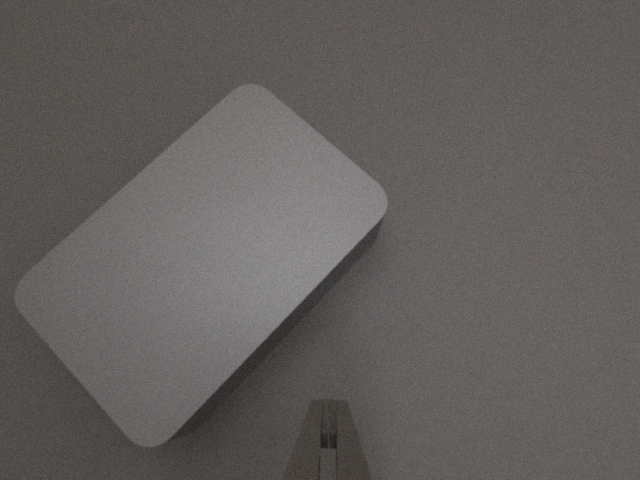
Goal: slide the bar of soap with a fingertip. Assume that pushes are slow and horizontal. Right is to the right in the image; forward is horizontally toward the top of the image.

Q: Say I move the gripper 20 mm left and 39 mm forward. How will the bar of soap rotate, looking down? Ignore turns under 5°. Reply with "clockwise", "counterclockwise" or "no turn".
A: counterclockwise

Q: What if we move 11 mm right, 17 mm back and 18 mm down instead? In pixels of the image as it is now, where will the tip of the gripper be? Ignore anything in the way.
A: [371, 466]

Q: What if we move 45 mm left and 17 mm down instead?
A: [169, 402]
